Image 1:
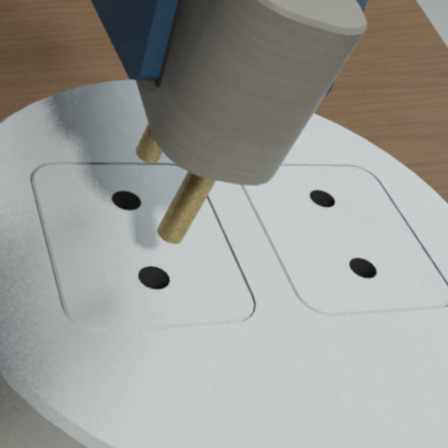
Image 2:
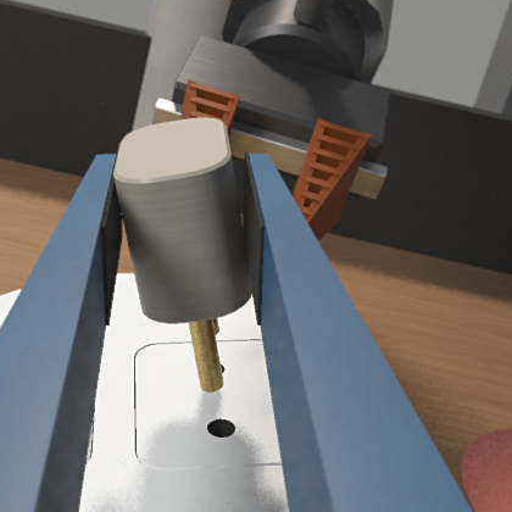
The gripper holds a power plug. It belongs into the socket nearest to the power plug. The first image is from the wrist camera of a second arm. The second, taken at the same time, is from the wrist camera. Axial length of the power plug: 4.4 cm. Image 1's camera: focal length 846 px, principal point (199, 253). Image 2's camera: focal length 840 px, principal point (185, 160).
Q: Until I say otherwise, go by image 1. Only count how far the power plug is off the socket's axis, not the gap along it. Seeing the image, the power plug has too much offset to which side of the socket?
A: The right
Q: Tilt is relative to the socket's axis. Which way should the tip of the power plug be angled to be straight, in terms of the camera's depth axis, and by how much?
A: Away from the camera, 2°
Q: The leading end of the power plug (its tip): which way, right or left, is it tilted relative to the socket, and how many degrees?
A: Left, 9°
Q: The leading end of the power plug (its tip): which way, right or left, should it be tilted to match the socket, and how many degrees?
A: Right, 9°
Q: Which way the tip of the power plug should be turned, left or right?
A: It should be turned to the right.
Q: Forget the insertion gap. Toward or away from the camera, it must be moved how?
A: Toward the camera
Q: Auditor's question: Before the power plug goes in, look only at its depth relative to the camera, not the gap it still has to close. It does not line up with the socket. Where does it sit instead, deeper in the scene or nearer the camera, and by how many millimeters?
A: Deeper in the scene, 1 mm
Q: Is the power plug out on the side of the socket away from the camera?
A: Yes
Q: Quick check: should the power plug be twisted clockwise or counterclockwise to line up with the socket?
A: counterclockwise
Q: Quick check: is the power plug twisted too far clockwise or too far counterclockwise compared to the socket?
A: clockwise
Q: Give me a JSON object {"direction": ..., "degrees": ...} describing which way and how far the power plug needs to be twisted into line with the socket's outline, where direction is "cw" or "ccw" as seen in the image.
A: {"direction": "ccw", "degrees": 3}
